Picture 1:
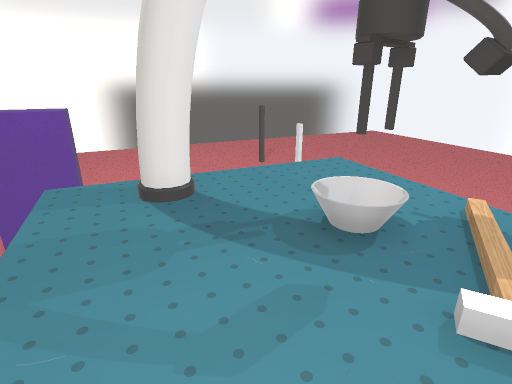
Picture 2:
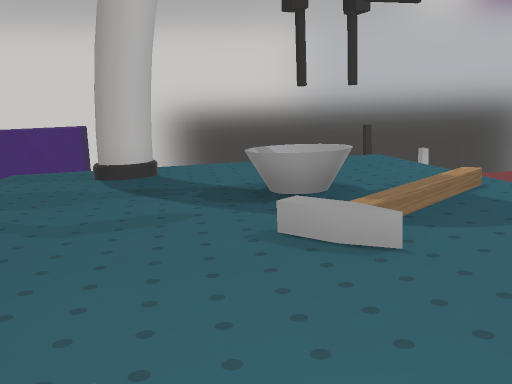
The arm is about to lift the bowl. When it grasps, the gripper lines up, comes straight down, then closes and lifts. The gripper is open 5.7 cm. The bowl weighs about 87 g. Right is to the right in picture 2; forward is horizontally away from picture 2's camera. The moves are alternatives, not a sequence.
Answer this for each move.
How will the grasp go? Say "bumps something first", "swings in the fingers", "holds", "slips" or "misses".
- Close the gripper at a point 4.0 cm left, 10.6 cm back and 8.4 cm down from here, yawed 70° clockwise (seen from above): bumps something first
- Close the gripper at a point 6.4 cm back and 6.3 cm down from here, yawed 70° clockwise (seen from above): misses
